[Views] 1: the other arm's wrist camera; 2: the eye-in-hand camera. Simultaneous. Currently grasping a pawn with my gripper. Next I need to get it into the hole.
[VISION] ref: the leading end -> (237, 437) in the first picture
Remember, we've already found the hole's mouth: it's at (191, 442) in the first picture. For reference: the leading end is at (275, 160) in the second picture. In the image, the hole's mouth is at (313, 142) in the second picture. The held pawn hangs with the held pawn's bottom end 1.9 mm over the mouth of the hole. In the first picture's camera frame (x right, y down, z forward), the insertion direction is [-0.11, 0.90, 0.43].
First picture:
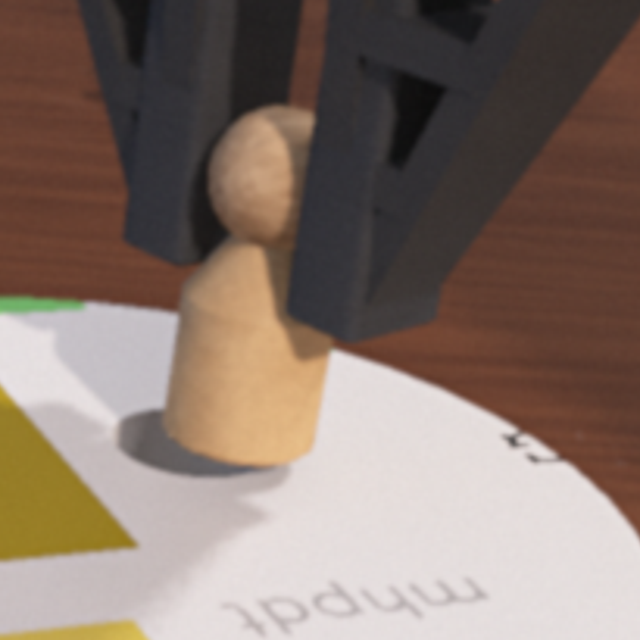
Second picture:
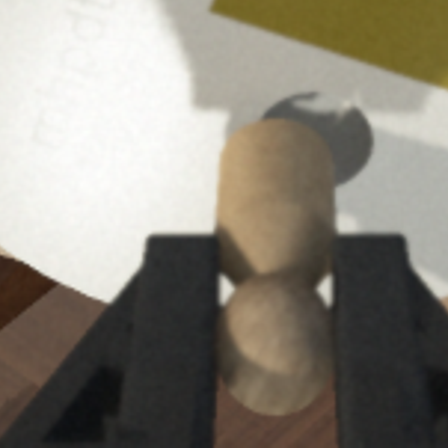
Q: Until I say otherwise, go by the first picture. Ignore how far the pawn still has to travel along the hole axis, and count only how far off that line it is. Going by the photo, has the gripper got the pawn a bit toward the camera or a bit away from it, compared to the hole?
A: A bit toward the camera, 2.1 mm.
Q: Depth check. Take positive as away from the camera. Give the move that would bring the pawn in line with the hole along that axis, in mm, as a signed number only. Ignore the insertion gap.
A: +2.1
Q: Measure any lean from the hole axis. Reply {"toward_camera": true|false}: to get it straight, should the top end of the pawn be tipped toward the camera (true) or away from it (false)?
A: {"toward_camera": true}
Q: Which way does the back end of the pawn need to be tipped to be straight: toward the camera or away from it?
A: The back end needs to be tipped toward the camera.
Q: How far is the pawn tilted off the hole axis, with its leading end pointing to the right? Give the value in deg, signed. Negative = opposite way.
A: -1.4
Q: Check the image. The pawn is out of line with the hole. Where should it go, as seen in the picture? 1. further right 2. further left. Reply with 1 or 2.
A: 2
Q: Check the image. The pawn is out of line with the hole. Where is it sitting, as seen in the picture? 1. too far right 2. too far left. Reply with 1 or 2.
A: 1
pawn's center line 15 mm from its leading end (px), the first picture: (267, 258)
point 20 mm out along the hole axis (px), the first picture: (222, 207)
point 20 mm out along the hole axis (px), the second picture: (319, 295)
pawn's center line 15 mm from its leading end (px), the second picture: (275, 279)
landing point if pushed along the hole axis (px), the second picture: (276, 148)
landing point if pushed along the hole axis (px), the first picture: (234, 458)
